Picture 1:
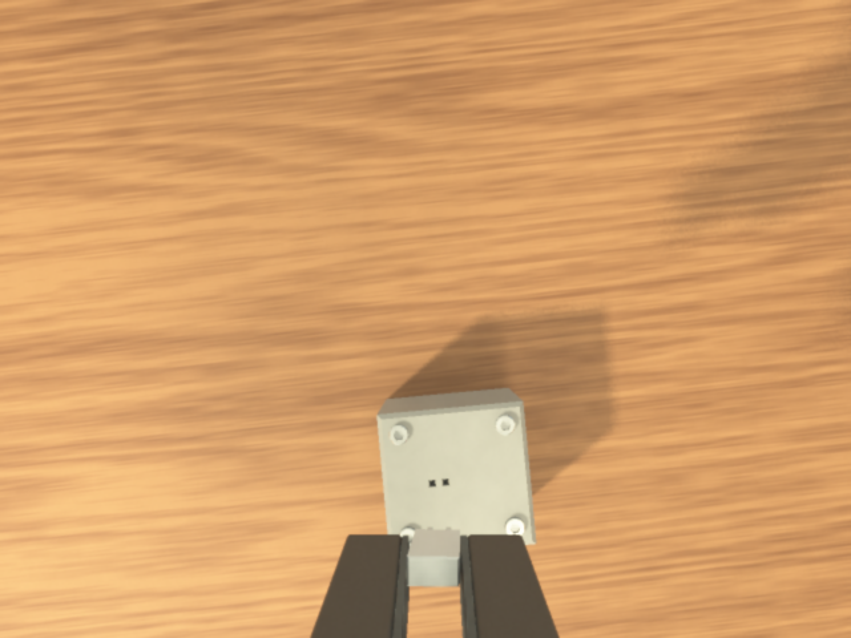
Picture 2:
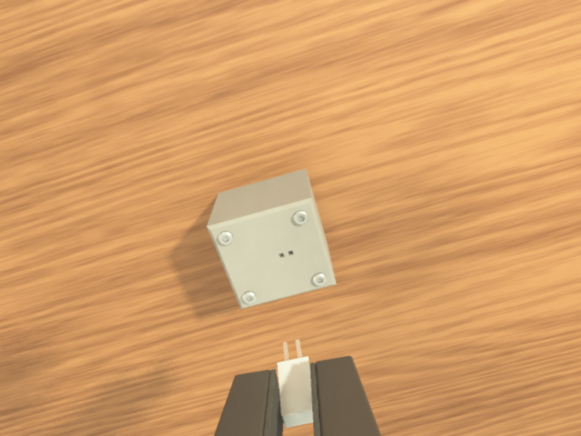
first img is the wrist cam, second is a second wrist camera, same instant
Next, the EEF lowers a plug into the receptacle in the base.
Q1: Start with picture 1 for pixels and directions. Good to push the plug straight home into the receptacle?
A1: Not yet. Swing the plug's tail end 2.7 deg right and 3.8 deg down in the image, pivoting on its tip. Roll it 5.3 deg counterclockwise, as seen from its tail end. Move the plug 3 mm down in the image. Then slide it straight in.
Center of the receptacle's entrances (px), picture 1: (439, 482)
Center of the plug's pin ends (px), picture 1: (439, 529)
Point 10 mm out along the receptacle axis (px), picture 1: (439, 493)
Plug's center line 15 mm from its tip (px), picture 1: (436, 554)
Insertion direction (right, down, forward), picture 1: [0.00, 0.01, 1.00]
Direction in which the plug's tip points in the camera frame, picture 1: [0.05, 0.08, 1.00]
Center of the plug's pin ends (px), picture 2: (291, 342)
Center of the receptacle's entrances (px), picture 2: (285, 254)
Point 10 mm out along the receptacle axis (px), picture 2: (286, 268)
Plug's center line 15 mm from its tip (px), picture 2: (296, 386)
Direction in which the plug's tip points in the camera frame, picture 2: [-0.10, -0.46, 0.88]
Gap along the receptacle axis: 44 mm
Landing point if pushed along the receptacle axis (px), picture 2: (287, 260)
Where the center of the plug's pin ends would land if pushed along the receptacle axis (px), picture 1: (438, 472)

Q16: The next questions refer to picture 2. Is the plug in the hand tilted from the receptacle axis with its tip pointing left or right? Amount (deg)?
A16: 3.3 deg left
